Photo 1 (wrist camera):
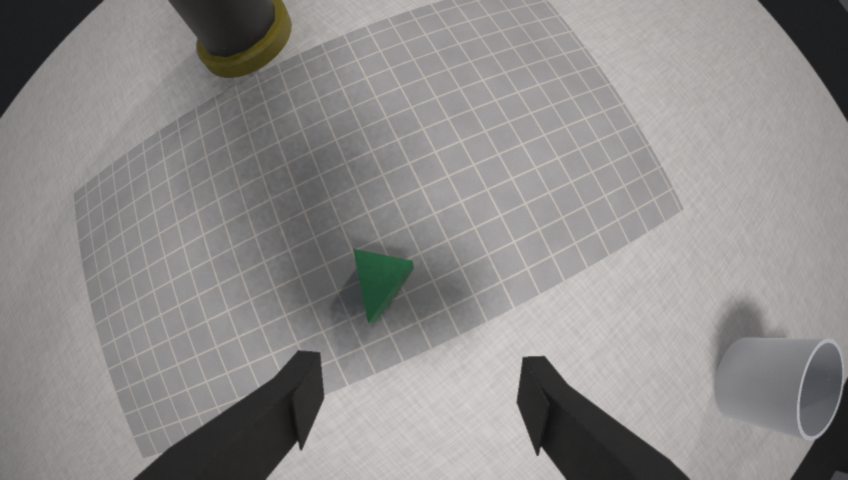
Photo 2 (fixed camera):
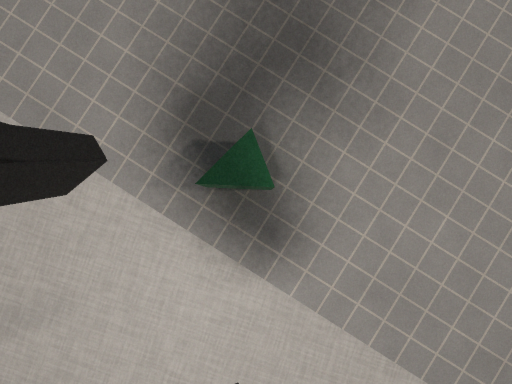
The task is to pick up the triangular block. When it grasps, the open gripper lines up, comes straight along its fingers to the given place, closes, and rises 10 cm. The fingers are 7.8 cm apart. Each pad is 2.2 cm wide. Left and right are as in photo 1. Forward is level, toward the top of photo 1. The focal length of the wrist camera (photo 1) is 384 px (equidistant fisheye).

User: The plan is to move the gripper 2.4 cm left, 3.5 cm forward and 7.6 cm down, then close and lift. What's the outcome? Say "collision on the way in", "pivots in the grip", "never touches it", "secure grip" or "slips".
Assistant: secure grip

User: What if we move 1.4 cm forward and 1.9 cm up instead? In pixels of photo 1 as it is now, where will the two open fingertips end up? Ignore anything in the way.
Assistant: (308, 343) and (532, 349)

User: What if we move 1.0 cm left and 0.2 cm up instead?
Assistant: (296, 374) and (494, 382)

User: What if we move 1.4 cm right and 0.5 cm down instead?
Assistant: (360, 375) and (548, 375)
